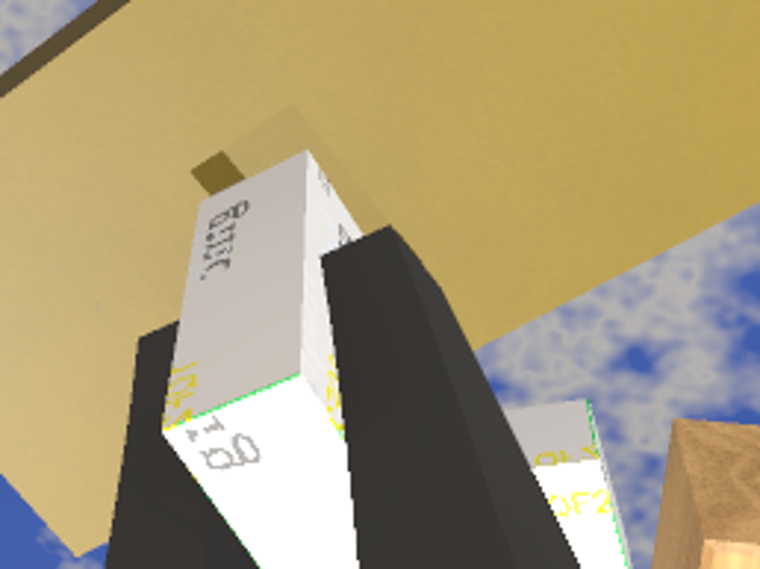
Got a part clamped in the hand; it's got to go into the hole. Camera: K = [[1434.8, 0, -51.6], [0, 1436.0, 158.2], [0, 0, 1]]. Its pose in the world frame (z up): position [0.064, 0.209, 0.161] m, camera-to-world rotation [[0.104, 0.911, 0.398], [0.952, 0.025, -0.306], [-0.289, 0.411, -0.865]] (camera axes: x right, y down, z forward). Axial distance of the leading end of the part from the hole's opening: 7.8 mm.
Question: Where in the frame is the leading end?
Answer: (306, 255)
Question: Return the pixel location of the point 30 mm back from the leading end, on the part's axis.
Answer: (300, 429)
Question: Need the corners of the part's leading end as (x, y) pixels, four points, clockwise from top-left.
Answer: (200, 201), (307, 148), (412, 310), (304, 355)
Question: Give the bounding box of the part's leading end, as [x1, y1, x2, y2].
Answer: [200, 148, 412, 355]
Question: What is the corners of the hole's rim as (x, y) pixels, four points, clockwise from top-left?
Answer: (189, 171), (292, 103), (423, 262), (316, 323)
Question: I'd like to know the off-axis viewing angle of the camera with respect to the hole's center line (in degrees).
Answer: 27°
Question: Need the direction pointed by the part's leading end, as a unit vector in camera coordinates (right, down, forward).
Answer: [0.23, -0.44, 0.87]
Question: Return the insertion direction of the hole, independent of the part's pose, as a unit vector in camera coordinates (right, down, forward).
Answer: [0.29, -0.41, 0.86]
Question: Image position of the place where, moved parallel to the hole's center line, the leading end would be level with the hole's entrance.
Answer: (311, 222)
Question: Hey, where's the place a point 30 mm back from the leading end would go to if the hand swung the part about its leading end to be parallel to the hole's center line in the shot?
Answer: (280, 418)
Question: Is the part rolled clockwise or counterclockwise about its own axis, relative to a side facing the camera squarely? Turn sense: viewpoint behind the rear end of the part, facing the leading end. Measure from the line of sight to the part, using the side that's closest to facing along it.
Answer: Counterclockwise
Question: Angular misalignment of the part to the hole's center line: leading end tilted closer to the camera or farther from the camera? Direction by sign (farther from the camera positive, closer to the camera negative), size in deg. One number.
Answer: -2
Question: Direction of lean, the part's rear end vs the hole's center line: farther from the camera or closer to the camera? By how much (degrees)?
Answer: Farther, 2°
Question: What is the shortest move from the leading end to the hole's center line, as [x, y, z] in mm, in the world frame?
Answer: [-0.7, -0.7, 0.0]
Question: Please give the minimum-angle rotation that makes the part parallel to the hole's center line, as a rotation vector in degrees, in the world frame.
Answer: [3, -2, 0]
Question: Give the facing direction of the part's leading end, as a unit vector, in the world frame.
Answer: [-0.04, -0.06, -1.00]
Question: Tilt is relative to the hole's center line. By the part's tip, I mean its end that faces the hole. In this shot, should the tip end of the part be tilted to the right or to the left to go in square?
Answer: It should be tilted to the right.
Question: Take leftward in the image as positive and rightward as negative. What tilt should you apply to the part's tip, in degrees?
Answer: -3°
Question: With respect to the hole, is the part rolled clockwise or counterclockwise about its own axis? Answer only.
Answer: Clockwise
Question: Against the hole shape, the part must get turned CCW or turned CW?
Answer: CCW
